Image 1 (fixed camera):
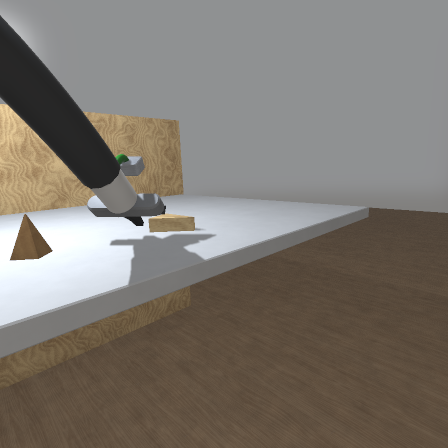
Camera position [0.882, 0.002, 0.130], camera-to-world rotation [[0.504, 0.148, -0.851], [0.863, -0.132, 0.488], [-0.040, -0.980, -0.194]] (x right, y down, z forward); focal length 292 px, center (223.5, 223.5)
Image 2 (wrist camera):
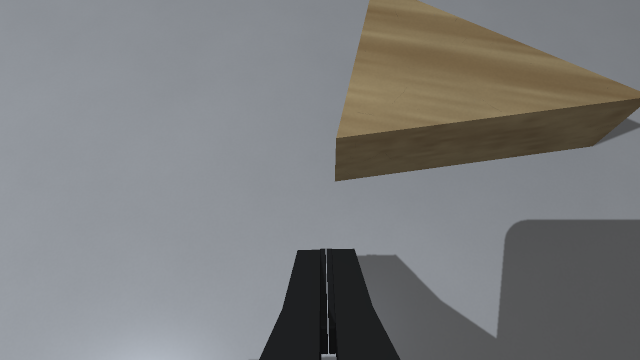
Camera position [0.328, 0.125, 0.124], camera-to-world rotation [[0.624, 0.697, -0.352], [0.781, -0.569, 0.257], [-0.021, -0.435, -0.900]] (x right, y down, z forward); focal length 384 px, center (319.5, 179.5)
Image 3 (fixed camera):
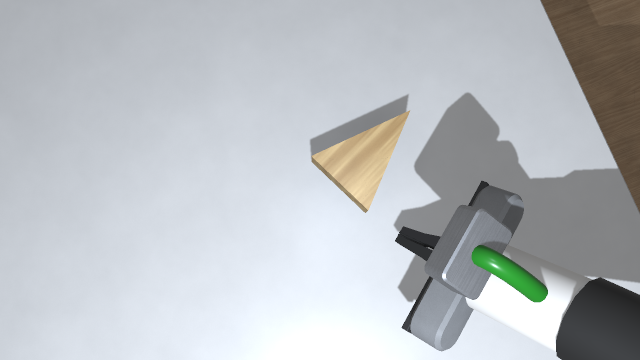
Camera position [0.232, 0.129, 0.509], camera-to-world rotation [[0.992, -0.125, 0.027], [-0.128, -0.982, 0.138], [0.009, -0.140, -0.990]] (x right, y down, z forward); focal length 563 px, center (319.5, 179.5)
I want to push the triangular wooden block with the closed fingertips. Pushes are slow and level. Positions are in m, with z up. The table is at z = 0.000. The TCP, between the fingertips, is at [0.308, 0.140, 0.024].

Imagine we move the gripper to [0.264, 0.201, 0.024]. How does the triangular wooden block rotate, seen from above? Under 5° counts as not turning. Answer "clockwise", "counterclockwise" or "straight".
clockwise
